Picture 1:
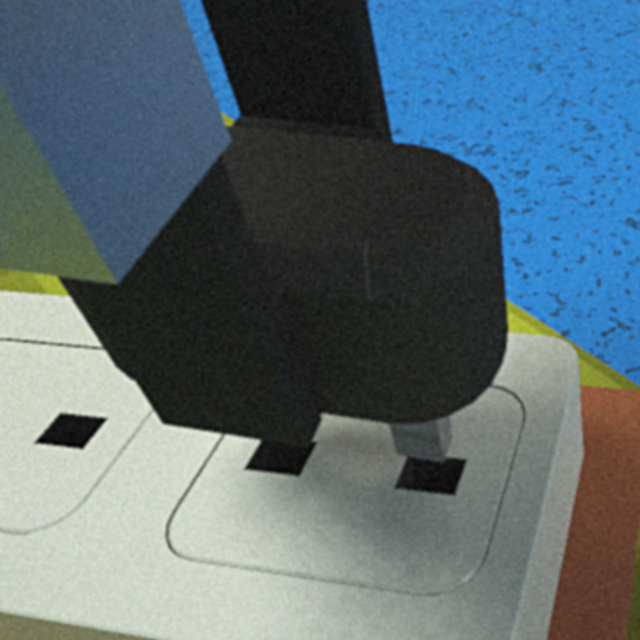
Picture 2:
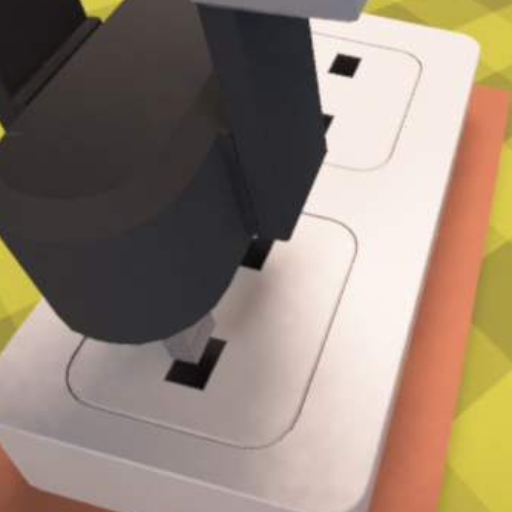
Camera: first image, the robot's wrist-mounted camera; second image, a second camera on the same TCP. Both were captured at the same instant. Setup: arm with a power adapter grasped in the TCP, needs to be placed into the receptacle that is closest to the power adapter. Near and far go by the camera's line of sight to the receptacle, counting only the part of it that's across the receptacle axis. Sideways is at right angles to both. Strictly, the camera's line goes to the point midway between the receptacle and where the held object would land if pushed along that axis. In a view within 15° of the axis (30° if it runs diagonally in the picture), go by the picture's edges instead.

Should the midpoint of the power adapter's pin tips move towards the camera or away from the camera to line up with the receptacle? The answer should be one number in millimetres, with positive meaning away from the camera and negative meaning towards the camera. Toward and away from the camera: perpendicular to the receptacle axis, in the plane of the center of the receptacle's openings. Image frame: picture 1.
-0.3
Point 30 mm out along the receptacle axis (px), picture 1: [294, 294]
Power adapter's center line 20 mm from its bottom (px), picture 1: [310, 334]
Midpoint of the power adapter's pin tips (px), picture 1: [345, 434]
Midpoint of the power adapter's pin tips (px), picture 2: [225, 278]
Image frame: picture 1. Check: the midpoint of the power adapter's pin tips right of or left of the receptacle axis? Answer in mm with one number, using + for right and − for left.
0.2
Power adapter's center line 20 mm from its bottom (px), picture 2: [193, 192]
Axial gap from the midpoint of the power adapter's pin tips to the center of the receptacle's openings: 5.8 mm
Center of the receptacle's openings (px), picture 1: [354, 464]
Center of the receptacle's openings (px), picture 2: [226, 300]
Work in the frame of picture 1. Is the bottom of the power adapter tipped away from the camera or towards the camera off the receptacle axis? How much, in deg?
7 degrees away
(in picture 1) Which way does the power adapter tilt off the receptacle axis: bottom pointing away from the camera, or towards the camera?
Away
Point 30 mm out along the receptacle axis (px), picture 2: [206, 163]
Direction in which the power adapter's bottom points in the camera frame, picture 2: [0.02, 0.68, 0.73]
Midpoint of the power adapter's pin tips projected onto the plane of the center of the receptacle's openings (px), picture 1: [355, 462]
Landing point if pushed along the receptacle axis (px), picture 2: [228, 300]
